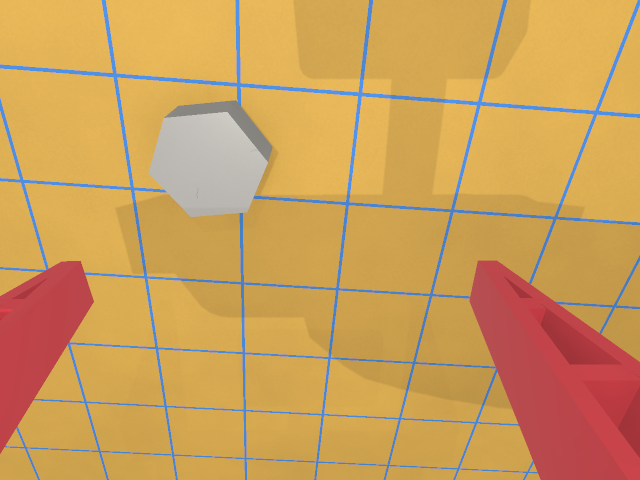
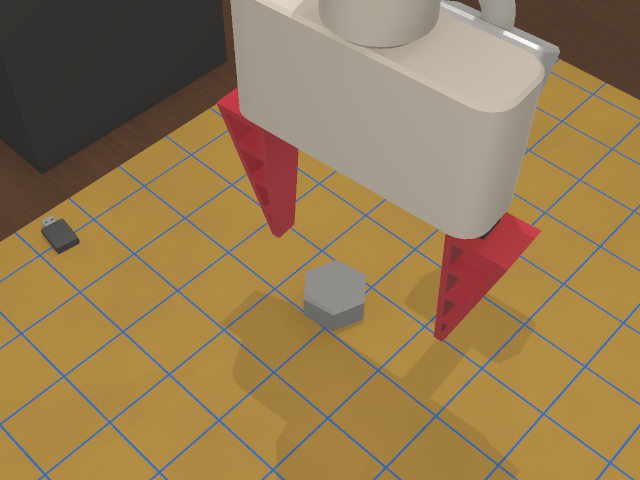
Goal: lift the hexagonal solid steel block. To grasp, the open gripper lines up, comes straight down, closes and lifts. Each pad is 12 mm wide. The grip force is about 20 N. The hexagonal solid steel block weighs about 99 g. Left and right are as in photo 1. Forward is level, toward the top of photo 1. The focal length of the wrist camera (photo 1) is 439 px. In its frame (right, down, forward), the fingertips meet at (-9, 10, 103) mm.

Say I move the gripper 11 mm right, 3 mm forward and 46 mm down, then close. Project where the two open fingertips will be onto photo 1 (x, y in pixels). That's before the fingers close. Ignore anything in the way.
(186, 190) and (467, 189)

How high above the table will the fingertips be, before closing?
9 mm

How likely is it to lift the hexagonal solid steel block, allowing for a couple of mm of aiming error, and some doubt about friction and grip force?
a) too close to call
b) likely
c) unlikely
c
